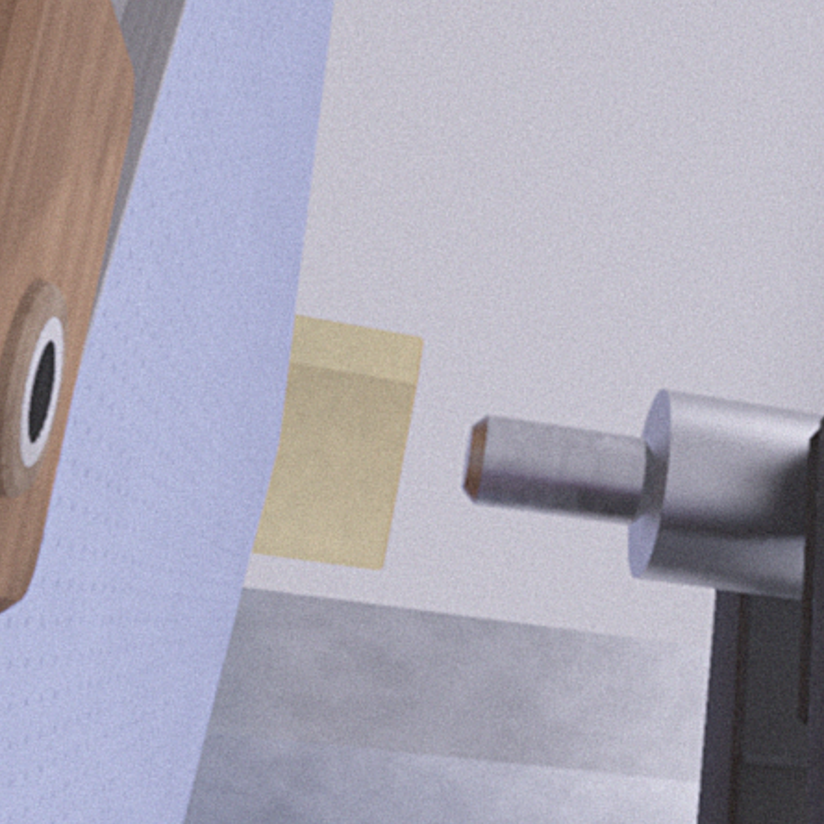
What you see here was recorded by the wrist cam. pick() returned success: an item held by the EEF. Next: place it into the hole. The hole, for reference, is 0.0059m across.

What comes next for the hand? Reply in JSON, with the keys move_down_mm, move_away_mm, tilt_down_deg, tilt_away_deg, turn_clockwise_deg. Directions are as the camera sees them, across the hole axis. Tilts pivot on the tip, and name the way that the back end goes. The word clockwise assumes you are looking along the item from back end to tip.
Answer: {"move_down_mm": 0.1, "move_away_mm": 0.0, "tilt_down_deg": 1, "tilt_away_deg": 0, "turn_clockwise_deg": 0}
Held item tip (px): [466, 457]
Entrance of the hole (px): [41, 391]
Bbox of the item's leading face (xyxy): [461, 425, 471, 489]
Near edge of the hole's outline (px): [30, 390]
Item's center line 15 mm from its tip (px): [711, 492]
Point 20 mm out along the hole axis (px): [413, 450]
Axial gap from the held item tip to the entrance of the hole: 23.1 mm
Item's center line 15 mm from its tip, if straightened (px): [711, 496]
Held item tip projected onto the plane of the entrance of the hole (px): [42, 390]
